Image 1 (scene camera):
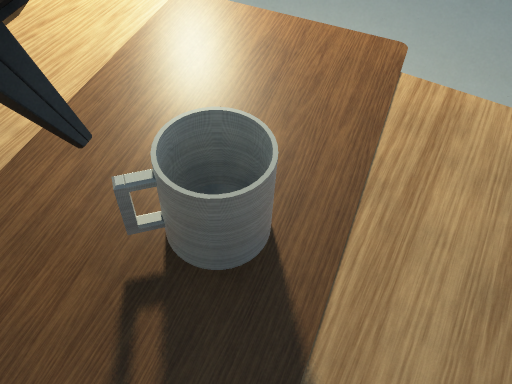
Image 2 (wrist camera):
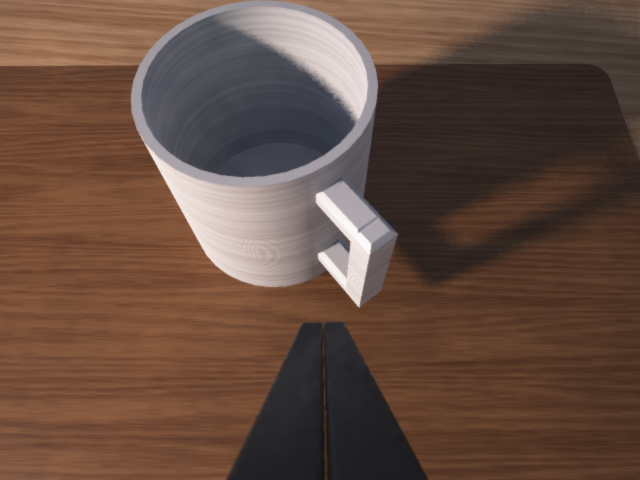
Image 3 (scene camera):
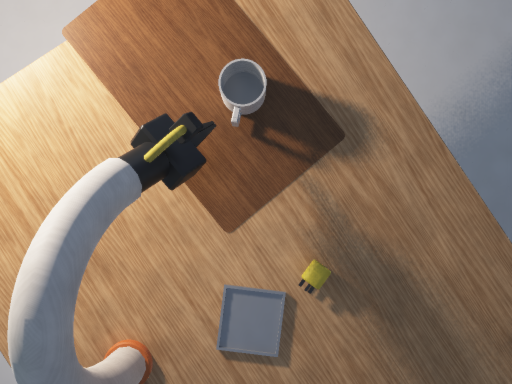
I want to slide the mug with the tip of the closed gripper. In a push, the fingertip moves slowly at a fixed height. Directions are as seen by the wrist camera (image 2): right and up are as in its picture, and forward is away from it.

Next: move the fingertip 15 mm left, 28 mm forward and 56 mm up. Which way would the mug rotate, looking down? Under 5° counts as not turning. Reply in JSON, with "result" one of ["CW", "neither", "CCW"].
{"result": "neither"}

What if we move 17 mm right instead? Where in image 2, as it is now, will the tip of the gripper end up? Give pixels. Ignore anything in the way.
(386, 330)

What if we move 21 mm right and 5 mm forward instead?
(397, 326)
